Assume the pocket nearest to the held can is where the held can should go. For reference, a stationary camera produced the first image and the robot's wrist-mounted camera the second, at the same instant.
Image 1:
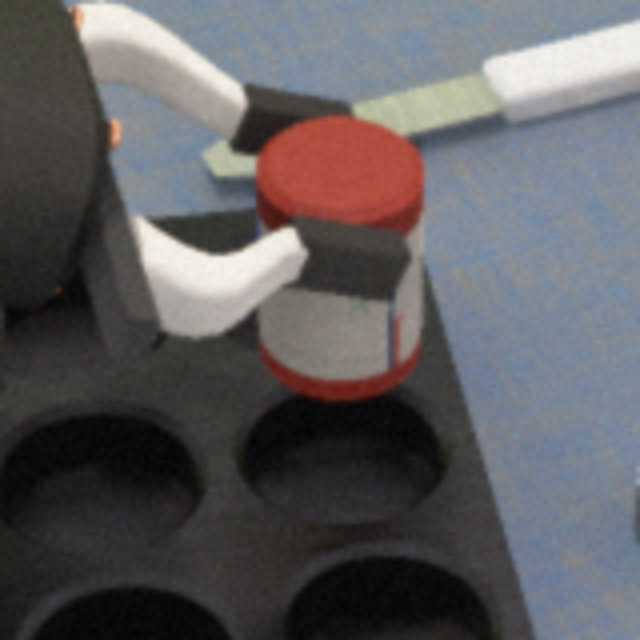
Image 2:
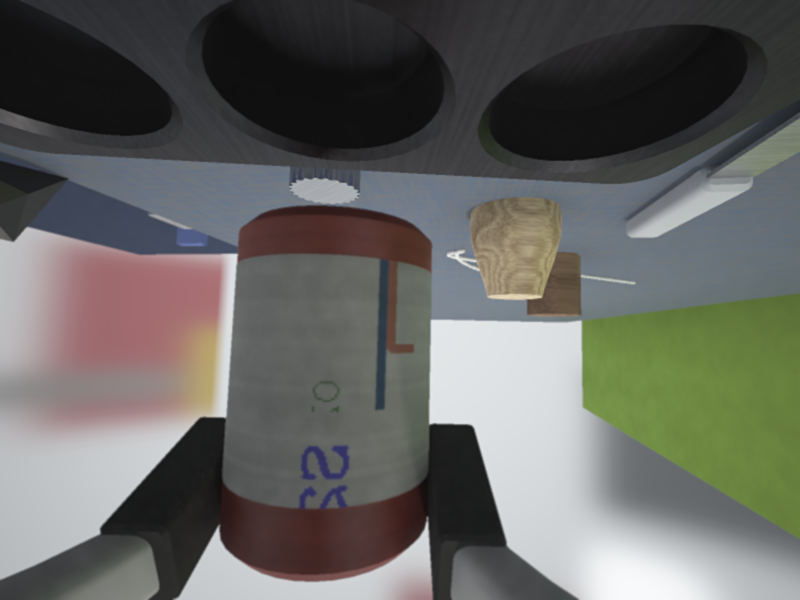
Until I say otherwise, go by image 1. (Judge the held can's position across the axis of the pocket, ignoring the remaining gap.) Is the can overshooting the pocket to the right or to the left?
left
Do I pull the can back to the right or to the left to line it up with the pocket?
right
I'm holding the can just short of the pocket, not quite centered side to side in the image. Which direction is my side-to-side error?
Leftward.
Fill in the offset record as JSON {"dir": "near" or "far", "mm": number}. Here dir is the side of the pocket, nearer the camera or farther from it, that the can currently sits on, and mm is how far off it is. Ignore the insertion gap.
{"dir": "far", "mm": 2.8}
